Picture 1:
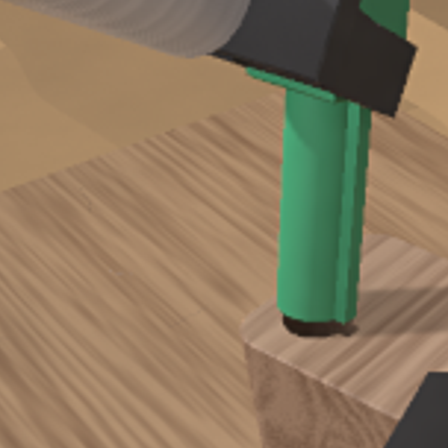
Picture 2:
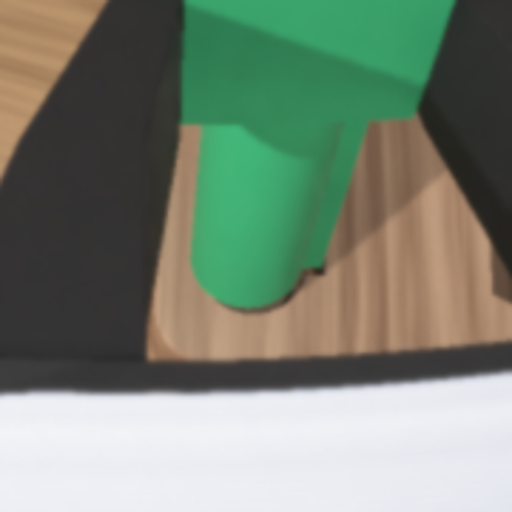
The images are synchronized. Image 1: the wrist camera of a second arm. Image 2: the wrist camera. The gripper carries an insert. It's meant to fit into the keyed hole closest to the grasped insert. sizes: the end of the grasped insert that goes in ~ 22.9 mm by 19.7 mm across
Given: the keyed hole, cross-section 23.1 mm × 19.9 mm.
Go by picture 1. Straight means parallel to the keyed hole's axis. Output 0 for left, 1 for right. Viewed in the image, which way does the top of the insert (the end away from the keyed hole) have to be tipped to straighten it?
0
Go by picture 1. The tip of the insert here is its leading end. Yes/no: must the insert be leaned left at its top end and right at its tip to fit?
yes
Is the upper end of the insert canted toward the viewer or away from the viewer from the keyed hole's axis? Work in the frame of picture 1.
away
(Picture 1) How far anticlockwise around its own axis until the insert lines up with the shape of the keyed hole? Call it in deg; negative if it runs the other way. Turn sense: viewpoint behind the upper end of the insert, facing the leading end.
-2.7
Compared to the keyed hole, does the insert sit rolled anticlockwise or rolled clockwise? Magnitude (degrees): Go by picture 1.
2.7° anticlockwise
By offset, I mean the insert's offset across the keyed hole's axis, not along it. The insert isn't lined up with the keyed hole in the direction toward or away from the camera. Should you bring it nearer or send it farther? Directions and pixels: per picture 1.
Nearer
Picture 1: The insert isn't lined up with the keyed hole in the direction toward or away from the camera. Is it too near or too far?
Too far
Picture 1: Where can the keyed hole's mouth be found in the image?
[318, 315]
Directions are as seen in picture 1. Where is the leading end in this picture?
[312, 307]
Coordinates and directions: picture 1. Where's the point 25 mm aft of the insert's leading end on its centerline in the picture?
[317, 225]
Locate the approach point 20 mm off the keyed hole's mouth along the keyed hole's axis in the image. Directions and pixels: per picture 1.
[310, 259]
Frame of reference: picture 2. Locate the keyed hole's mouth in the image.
[253, 260]
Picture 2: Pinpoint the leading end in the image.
[246, 258]
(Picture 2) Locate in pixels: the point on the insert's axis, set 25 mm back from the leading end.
[259, 190]
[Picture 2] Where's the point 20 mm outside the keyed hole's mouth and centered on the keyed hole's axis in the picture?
[268, 237]
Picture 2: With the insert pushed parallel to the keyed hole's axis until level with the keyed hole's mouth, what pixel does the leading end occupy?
[244, 261]
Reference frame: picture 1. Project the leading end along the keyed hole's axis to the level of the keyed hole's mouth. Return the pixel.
[313, 314]
